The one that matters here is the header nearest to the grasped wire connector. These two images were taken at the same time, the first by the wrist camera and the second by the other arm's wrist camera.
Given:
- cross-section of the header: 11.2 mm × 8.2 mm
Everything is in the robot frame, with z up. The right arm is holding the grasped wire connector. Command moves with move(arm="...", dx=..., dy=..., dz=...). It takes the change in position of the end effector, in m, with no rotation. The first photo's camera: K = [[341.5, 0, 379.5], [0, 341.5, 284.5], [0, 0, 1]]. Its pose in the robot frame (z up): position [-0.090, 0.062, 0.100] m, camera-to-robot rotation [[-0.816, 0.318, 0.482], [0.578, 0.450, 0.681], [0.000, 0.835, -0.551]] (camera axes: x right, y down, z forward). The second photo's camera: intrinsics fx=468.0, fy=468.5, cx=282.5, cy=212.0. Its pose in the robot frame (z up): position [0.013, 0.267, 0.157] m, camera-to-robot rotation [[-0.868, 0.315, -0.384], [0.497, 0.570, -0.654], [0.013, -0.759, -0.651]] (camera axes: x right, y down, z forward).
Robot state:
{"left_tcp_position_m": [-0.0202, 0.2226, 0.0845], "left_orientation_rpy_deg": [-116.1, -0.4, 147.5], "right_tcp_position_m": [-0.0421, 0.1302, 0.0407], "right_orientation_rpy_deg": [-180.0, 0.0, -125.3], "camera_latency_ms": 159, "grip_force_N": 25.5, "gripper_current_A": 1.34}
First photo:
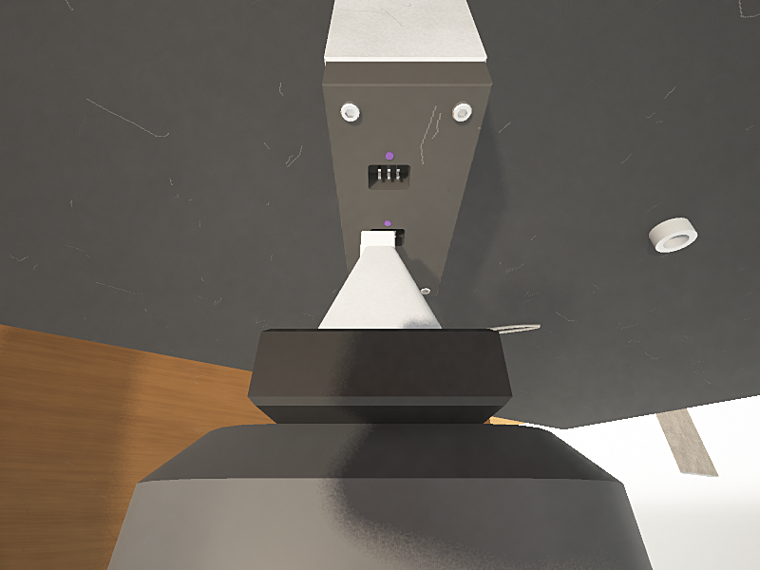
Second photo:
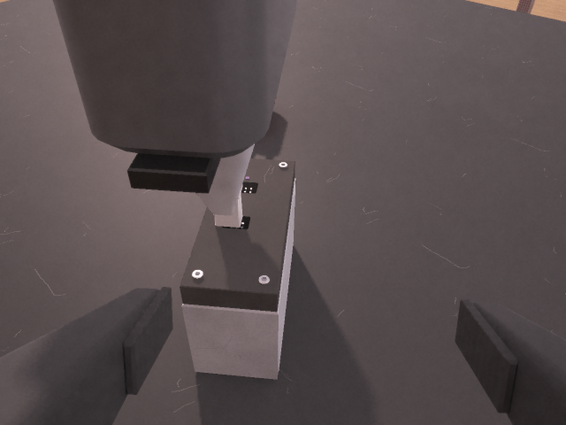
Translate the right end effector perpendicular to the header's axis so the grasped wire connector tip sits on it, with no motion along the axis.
move(arm="right", dx=-0.0024, dy=0.0018, dz=0.0000)

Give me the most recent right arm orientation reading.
[-180.0, 0.0, -125.3]
